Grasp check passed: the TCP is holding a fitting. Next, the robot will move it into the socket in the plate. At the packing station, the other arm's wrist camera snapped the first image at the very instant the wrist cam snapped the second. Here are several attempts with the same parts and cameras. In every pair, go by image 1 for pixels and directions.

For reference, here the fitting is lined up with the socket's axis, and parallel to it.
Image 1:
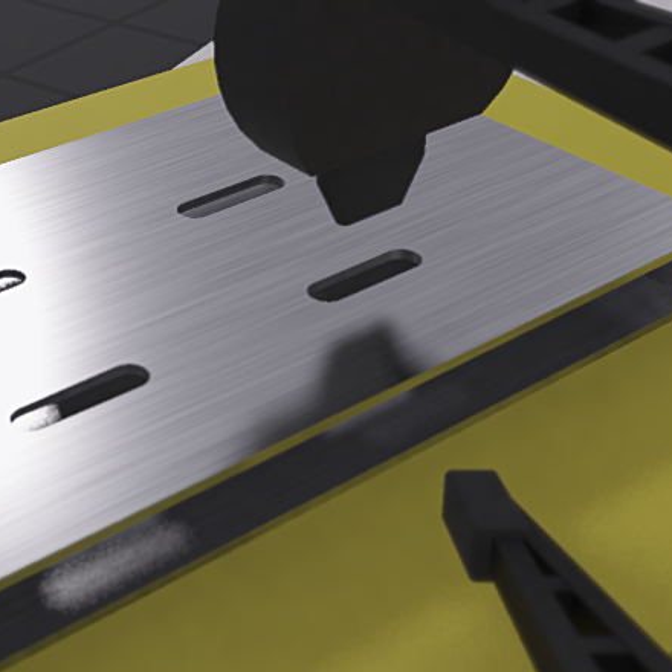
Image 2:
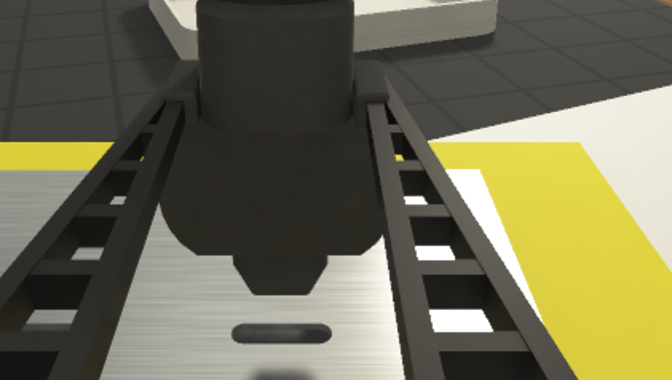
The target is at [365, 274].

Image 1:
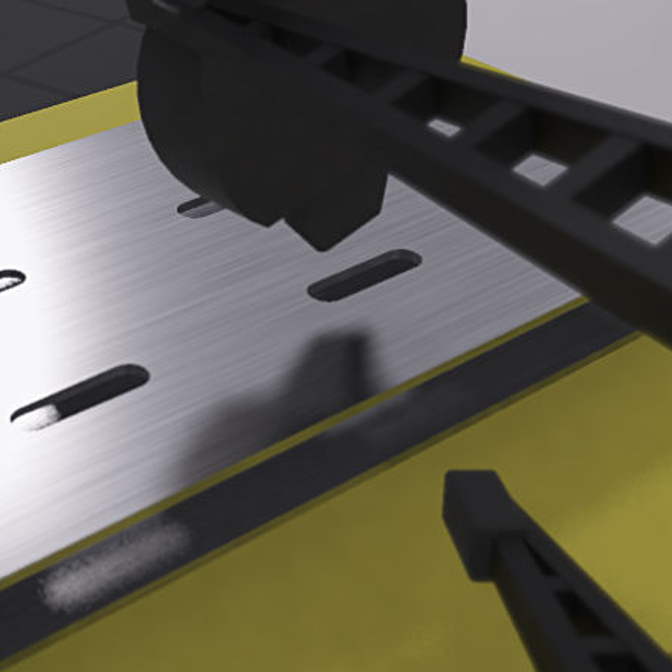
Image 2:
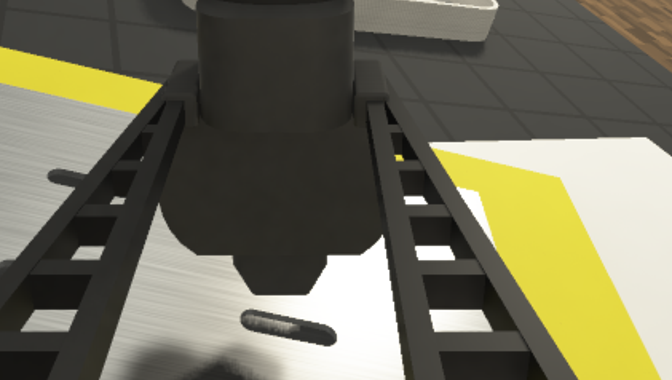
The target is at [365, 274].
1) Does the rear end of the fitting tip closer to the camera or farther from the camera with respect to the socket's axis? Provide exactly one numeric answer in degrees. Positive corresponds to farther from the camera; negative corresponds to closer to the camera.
-7
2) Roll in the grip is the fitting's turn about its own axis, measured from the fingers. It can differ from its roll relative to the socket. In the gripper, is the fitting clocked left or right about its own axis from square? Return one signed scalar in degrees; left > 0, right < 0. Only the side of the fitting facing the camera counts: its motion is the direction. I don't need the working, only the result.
0
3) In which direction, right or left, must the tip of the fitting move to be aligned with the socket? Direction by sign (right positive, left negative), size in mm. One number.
3.1
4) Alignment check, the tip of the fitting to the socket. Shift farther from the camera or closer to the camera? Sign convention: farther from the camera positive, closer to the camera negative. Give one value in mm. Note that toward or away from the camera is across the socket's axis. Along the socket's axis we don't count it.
3.0

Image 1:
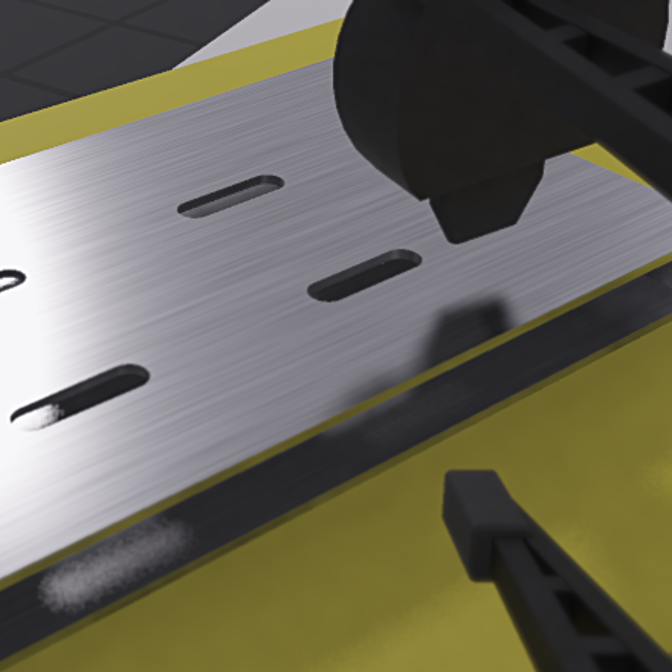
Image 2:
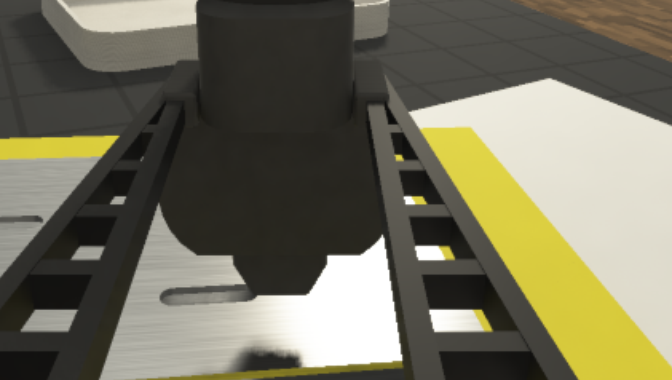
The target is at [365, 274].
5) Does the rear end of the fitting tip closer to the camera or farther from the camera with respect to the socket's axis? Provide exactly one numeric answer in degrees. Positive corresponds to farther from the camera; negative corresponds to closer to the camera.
-3
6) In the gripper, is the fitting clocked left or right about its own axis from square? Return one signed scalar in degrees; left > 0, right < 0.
0
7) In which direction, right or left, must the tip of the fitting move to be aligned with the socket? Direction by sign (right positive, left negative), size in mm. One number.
-18.0
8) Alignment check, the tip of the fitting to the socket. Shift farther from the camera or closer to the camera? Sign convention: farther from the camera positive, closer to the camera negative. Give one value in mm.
-4.1

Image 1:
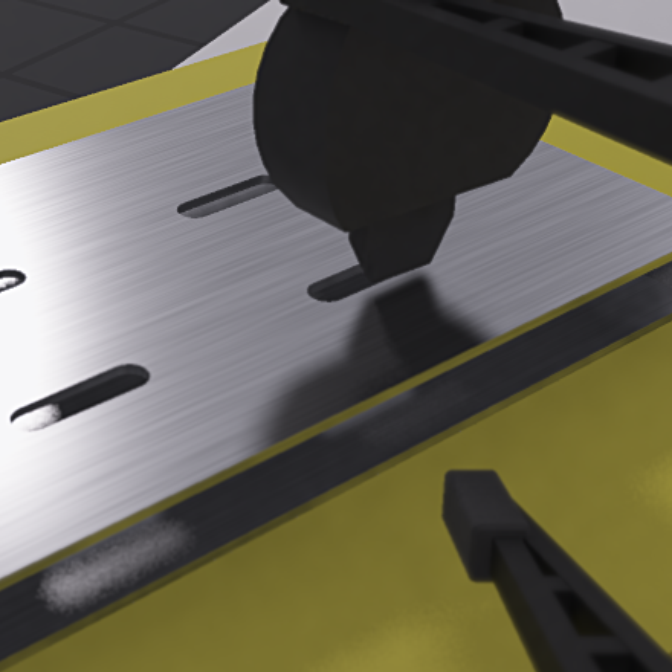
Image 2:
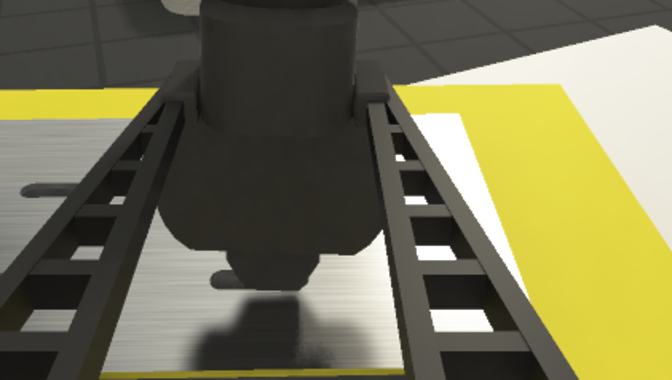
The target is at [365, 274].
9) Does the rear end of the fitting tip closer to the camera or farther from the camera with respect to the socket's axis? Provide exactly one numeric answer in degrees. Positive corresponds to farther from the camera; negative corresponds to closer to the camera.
3
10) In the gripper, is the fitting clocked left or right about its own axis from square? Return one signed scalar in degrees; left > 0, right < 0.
0
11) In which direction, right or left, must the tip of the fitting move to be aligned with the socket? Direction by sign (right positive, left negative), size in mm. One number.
-5.3
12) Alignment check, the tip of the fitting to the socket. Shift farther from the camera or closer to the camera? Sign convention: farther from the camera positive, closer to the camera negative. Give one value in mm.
1.0

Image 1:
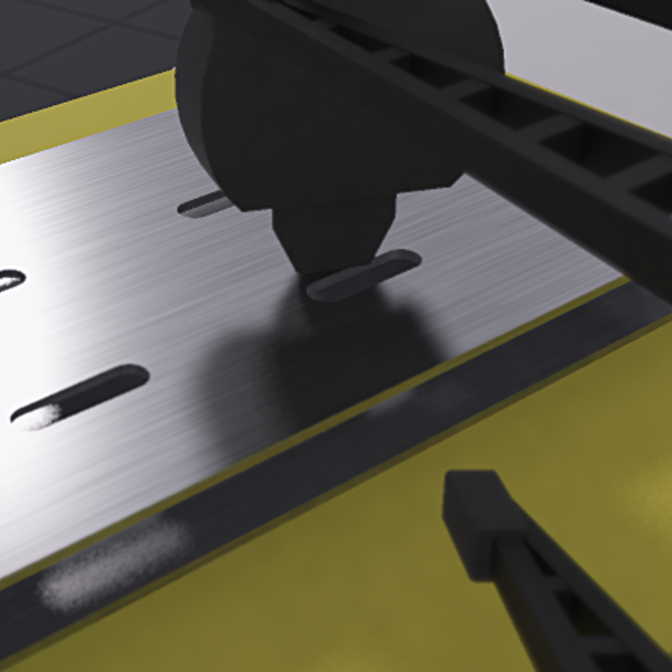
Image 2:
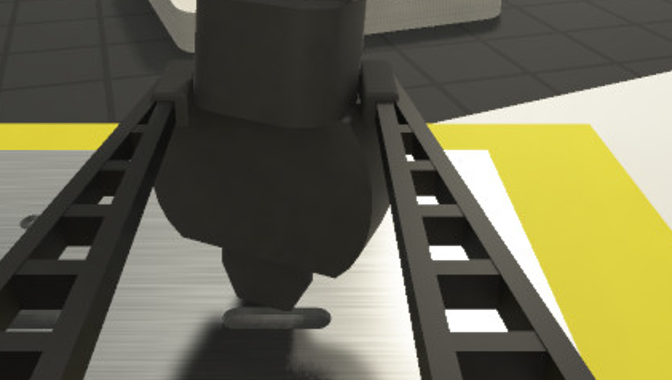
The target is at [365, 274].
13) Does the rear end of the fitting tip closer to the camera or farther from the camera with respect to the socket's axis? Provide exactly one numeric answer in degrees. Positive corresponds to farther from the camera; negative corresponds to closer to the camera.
7
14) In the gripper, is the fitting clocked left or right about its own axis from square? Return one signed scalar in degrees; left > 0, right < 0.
21
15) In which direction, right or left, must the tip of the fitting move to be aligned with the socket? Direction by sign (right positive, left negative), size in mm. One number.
5.3
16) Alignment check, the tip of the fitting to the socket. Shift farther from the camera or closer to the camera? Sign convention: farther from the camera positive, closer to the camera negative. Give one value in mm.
-1.7

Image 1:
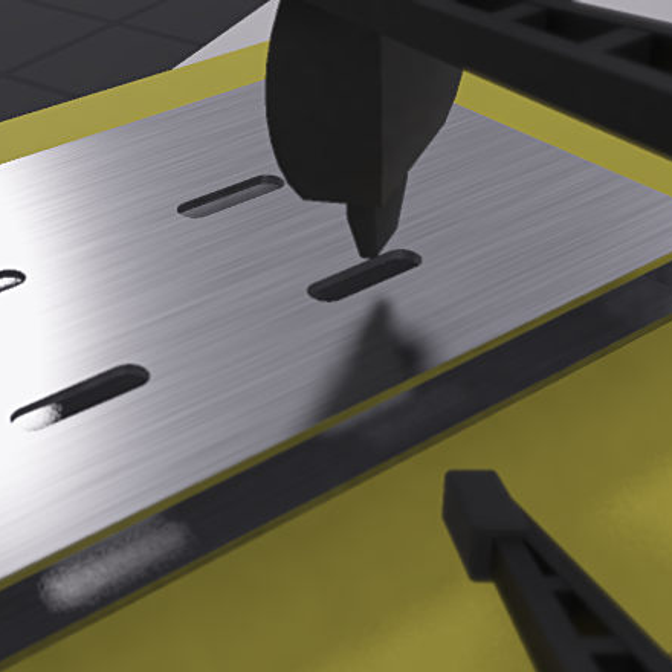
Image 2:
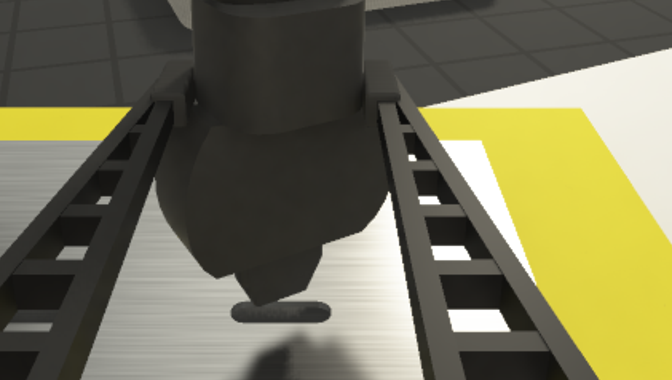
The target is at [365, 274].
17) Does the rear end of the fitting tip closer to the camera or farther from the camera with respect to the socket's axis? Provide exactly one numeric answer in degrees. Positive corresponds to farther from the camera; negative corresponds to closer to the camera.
4
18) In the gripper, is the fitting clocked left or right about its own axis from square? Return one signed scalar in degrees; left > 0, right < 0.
-30
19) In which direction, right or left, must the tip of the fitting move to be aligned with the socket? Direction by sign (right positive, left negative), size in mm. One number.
-1.8
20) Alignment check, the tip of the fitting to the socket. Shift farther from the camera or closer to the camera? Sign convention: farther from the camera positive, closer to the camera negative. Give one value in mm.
1.9
